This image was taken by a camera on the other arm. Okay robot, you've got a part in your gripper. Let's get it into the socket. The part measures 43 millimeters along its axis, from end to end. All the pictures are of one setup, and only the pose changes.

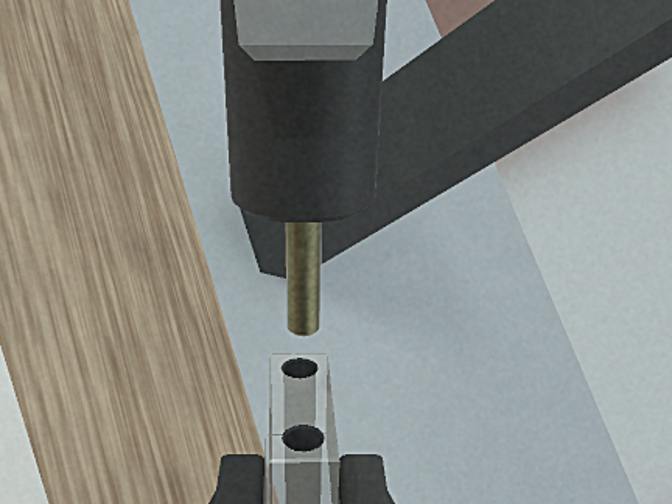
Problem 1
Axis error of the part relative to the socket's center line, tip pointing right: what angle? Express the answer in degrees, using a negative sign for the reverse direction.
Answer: 0
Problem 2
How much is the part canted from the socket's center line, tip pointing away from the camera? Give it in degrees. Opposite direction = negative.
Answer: 0
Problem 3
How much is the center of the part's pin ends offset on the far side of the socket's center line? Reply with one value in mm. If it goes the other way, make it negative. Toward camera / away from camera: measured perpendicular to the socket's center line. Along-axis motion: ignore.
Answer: 0
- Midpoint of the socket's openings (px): (301, 400)
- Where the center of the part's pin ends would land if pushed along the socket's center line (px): (301, 400)
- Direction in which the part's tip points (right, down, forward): [0.00, 0.83, 0.55]
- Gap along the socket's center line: 19 mm

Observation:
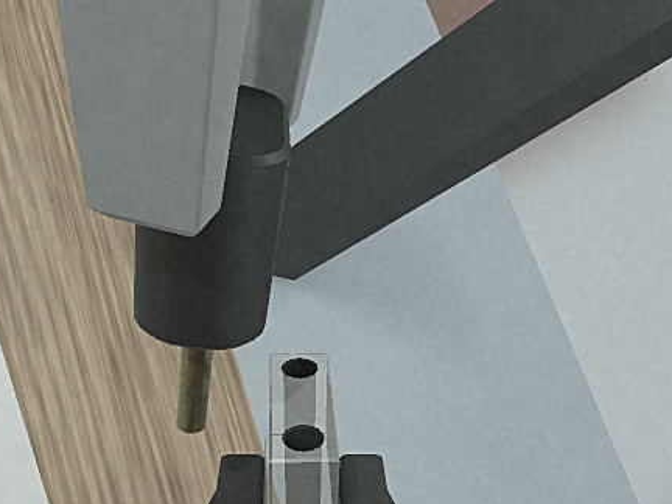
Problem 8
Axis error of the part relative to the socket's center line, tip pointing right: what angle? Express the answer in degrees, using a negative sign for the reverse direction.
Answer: -9
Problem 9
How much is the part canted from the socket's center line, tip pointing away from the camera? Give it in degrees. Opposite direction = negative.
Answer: 2
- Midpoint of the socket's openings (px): (301, 400)
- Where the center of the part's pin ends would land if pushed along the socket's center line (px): (197, 401)
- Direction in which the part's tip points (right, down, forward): [-0.15, 0.81, 0.57]
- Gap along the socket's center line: 3 mm

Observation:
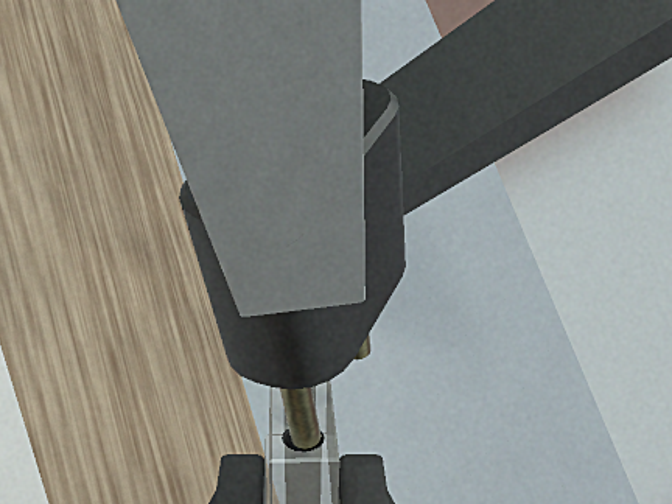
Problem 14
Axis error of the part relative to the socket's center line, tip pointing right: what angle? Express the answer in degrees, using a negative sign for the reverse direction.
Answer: 8
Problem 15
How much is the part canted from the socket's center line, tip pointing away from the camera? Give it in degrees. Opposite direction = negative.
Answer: 12
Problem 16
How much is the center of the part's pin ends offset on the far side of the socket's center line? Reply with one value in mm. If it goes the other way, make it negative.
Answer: -2
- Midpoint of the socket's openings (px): (301, 400)
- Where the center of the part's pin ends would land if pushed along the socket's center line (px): (332, 410)
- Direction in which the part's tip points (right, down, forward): [0.14, 0.69, 0.71]
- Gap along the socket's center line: 3 mm

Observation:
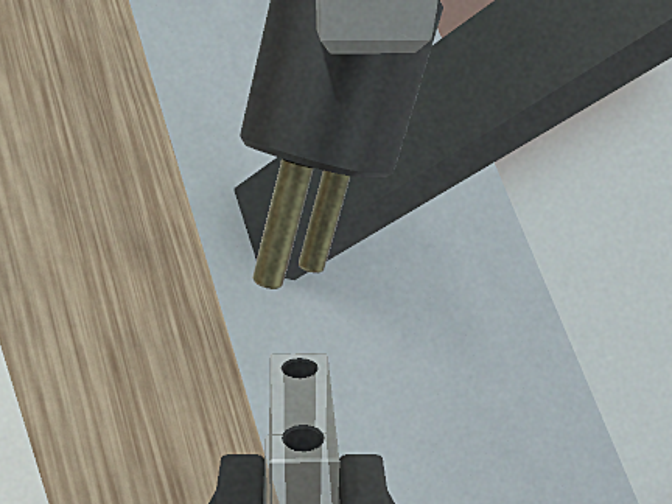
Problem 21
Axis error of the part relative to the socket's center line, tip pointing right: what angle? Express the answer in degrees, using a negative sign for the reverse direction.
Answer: -15
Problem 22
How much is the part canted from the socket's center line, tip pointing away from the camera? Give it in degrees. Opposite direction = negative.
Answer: -13
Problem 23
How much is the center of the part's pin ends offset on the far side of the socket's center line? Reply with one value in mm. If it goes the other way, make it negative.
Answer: 6
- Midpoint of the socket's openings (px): (301, 400)
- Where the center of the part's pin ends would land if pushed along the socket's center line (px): (291, 378)
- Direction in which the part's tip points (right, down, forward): [-0.26, 0.90, 0.34]
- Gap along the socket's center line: 19 mm

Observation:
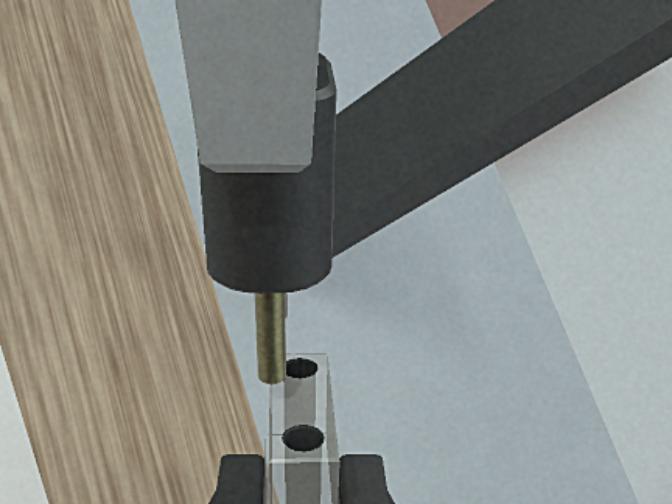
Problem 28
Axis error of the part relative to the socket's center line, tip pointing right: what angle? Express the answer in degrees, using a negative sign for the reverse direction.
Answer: 0
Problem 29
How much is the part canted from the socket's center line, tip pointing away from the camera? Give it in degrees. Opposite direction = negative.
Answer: 0
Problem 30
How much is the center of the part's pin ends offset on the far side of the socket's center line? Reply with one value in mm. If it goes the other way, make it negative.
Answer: 8
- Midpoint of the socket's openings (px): (301, 400)
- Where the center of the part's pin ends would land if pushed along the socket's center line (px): (274, 374)
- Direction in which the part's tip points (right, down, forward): [0.00, 0.83, 0.55]
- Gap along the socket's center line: 6 mm

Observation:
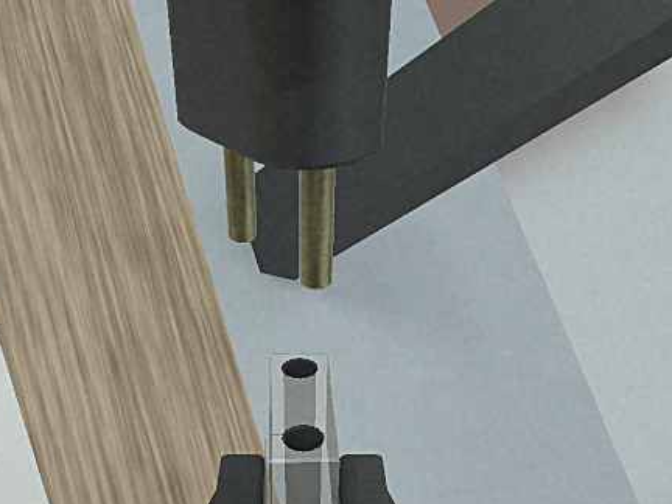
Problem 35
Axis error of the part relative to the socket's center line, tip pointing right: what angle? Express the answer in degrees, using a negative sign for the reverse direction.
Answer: 0
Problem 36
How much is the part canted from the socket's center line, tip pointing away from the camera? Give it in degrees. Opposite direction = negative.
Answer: 0
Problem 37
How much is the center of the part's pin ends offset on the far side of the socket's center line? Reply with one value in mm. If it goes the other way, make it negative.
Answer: 2
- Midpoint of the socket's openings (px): (301, 400)
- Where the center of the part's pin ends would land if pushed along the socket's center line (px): (279, 394)
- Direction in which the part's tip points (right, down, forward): [0.00, 0.83, 0.55]
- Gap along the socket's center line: 24 mm

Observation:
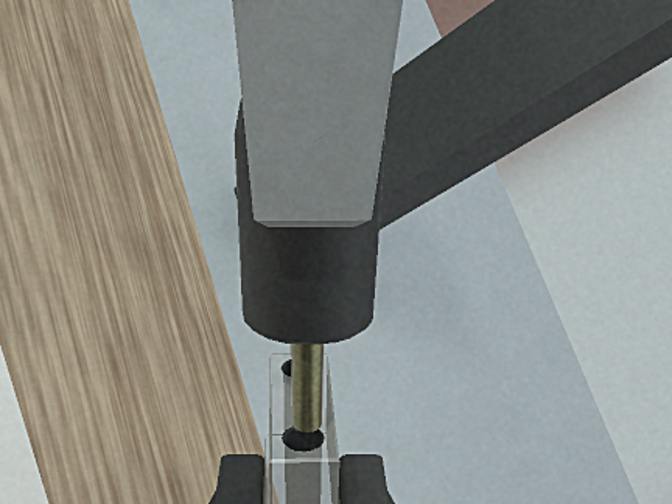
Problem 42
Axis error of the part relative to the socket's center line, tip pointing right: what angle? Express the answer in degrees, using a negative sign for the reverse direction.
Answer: 0
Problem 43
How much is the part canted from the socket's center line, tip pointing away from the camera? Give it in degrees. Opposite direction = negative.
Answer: 0
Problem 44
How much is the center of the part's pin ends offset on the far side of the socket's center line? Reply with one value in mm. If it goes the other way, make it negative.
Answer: 0
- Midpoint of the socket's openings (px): (301, 400)
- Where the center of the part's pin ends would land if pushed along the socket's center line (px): (304, 400)
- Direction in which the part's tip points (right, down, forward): [-0.01, 0.83, 0.56]
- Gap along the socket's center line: 2 mm

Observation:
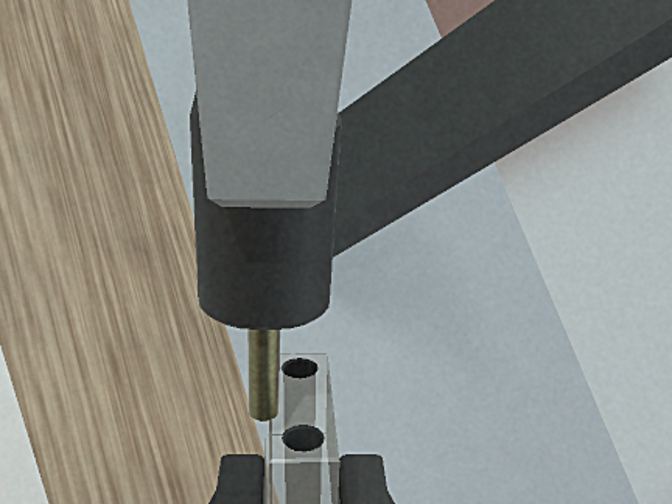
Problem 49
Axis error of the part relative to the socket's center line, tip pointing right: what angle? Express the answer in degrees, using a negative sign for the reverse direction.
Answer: -2
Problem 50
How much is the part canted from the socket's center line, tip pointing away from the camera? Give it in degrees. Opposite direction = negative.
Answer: -1
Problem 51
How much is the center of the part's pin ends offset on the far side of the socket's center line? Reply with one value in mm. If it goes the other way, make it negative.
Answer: 1
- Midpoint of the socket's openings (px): (301, 400)
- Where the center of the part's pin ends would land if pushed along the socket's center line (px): (262, 398)
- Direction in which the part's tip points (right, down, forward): [-0.04, 0.84, 0.55]
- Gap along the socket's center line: 4 mm
